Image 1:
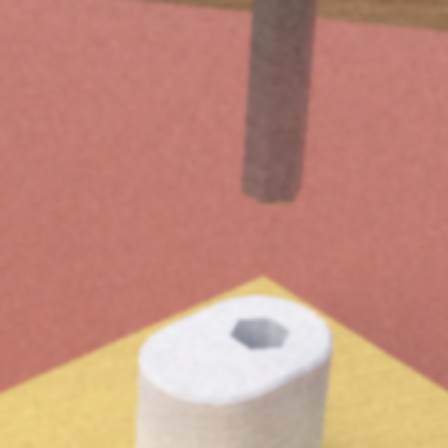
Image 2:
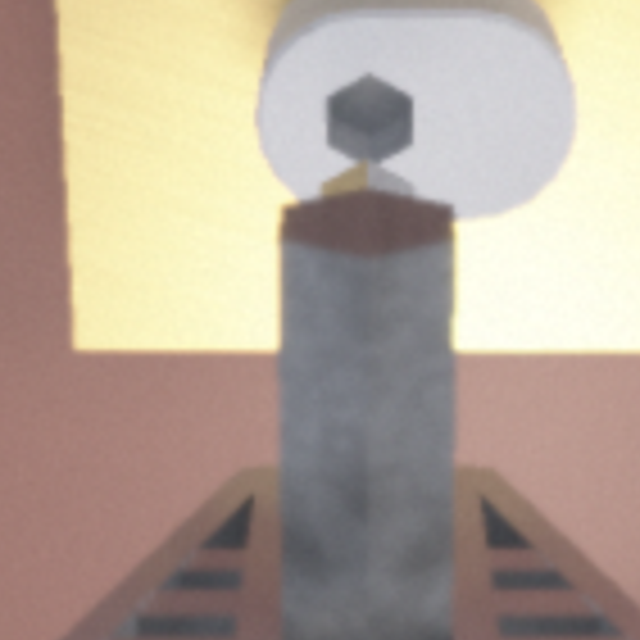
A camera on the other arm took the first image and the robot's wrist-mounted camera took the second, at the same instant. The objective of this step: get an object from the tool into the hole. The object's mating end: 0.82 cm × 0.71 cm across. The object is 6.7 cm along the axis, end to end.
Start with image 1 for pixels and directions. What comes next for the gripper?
It's lined up and straight, so slide it straight in.
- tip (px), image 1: (271, 193)
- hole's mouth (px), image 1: (260, 333)
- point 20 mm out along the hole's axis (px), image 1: (270, 209)
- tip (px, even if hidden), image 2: (367, 207)
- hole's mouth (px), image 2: (369, 121)
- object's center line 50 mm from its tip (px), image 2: (367, 541)
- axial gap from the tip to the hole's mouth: 0.022 m
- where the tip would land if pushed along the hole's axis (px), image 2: (368, 122)
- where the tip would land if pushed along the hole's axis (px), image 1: (259, 332)
